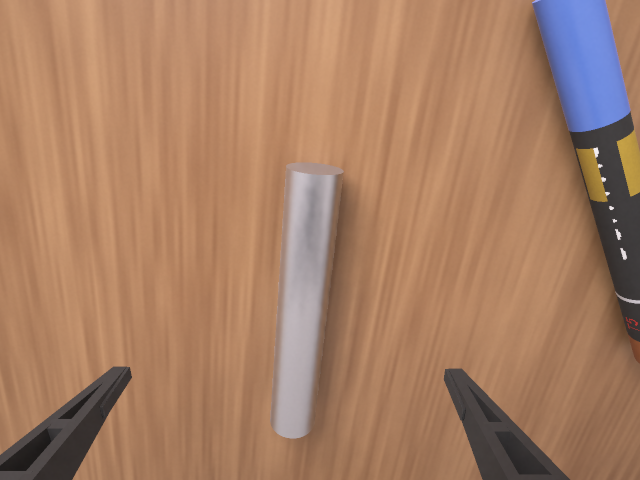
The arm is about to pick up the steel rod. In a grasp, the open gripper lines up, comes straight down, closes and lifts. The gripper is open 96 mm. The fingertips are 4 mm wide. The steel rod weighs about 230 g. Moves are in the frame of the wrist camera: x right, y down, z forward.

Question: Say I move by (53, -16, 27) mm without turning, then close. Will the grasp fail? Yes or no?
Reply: Yes

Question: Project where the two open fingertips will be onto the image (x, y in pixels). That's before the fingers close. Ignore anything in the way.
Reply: (306, 305) and (563, 306)
